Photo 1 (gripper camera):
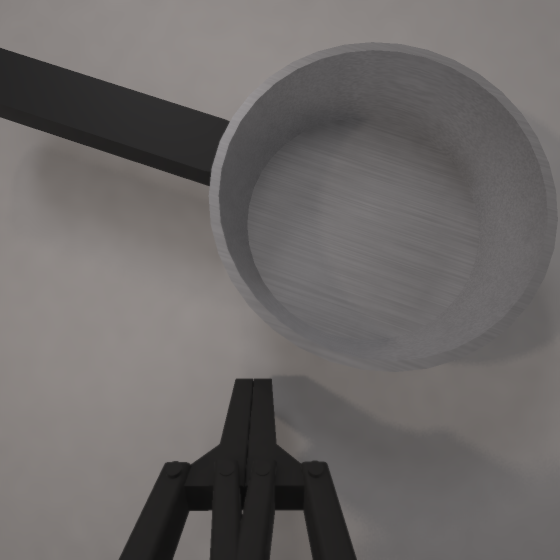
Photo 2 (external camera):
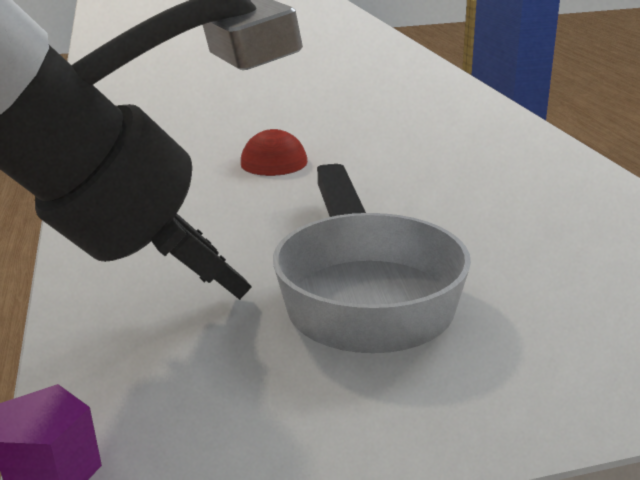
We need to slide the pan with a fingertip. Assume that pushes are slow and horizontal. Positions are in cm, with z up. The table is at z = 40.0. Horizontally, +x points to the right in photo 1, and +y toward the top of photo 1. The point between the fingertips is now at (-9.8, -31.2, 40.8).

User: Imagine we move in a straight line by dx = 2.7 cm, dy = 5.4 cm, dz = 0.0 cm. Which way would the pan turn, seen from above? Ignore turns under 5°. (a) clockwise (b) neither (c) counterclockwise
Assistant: b

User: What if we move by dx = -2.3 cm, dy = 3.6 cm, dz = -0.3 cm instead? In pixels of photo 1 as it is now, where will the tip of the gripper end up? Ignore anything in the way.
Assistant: (201, 298)
